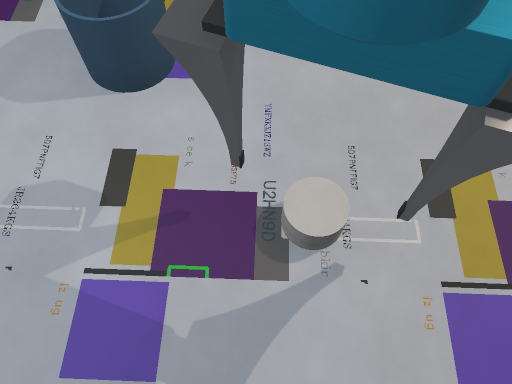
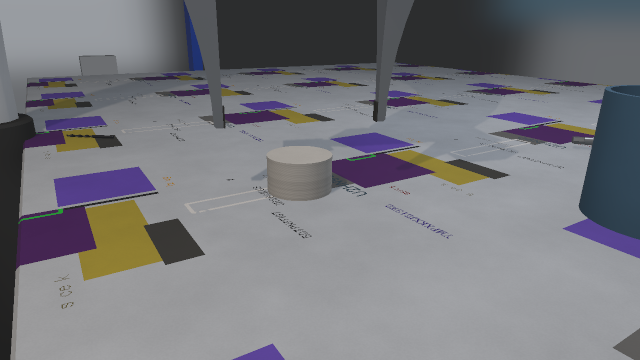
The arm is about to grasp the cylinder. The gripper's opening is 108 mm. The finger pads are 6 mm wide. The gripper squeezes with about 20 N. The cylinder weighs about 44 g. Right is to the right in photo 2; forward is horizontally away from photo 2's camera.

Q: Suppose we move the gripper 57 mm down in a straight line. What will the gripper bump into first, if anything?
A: The table
